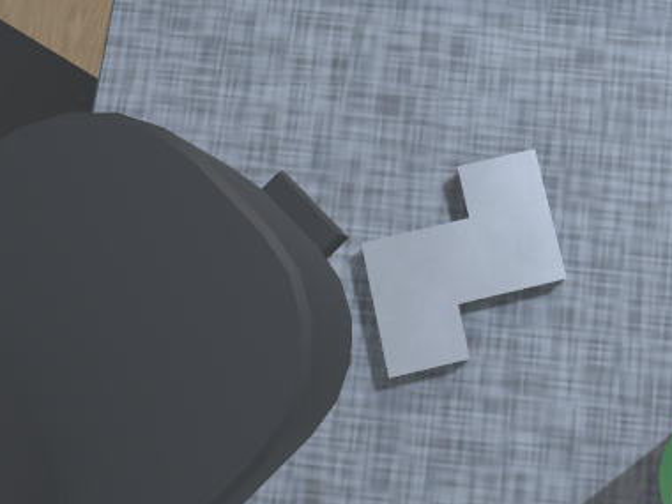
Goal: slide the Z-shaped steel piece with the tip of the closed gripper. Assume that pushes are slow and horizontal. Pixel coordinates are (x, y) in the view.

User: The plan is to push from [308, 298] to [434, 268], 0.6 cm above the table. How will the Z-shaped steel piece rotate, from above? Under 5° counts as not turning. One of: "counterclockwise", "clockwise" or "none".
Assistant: none

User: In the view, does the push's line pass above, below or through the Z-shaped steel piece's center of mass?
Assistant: Through it

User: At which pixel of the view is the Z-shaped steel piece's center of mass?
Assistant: [464, 261]

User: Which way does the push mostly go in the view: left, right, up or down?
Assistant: right
